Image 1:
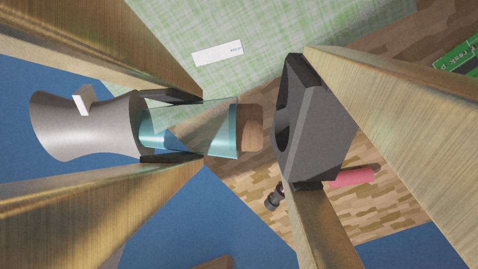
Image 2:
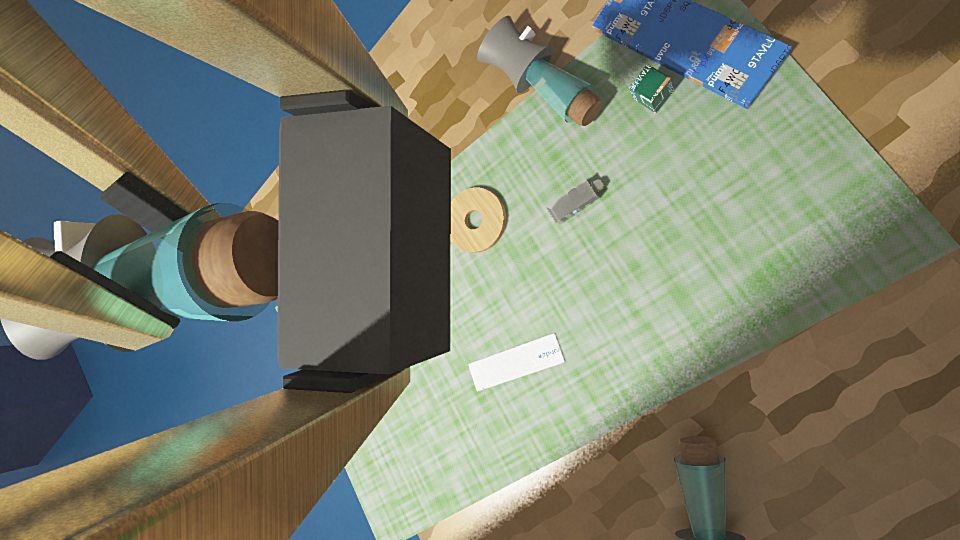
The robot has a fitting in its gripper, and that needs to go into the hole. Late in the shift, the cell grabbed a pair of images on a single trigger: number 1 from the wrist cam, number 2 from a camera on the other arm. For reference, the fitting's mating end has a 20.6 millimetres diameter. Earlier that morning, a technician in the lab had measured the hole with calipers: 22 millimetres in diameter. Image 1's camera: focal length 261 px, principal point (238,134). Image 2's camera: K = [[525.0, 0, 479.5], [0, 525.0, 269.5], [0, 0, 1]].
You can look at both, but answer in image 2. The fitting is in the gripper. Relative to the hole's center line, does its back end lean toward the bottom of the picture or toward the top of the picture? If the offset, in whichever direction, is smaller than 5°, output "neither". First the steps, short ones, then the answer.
Tip at (267,255)
50 mm back along its center line: (129,281)
If it were straight, that would be at (96,258)
The difference has a component of 24.0 px toward the bottom of the picture
At about 3.95 px/mm, that's 24.0 / 3.95 = 6.1 mm
Its back end leans asin(6.1 / 50) = 7° that way, so its tip points toward the top of the picture
So: down
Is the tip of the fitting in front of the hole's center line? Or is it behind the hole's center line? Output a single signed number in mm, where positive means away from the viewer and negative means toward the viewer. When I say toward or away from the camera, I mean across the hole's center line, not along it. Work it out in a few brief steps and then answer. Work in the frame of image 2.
Image 2: tip at (267,255), hole at (320,272)
Image 1: tip at (262,127), hole at (281,128)
Let g be the gap along the axis, d the offset away from image 2's camera, and s the offset downward in image 2
s ≈ -3.8 mm
In image 2 it looks 11.1 mm out along the axis: 0.84 g - 0.55 d - 0.01 s = 11.1
In image 1 it looks 8.1 mm out along the axis: 0.95 g + 0.24 d + 0.19 s = 8.1
Solving: g = 10.4 mm, d = -4.3 mm
So: -4.3
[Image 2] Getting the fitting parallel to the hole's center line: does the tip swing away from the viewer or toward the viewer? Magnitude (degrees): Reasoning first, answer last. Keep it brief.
Tip at (267,255)
50 mm back along its center line: (129,281)
If it were straight, that would be at (96,258)
The difference has a component of 29.5 px away from the viewer
At about 3.76 px/mm, that's 29.5 / 3.76 = 7.8 mm
Its back end leans asin(7.8 / 50) = 9° that way, so its tip points toward the viewer
So: away, 9°
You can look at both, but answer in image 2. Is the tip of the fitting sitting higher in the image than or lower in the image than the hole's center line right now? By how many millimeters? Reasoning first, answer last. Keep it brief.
Tip at (267,255), hole at (320,272)
Gap along the axis ≈ 10.3 mm
Pushed straight in, it lands at (308,254)
Its miss has a component of 17.4 px toward the top of the picture
Scale that way ≈ 4.59 px/mm
Offset = 17.4 / 4.59 = 3.8 mm
So: higher, 3.8 mm
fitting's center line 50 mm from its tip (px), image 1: (148,127)
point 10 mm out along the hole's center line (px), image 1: (260,128)
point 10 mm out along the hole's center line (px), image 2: (282,272)
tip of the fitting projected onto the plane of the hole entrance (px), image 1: (285,127)
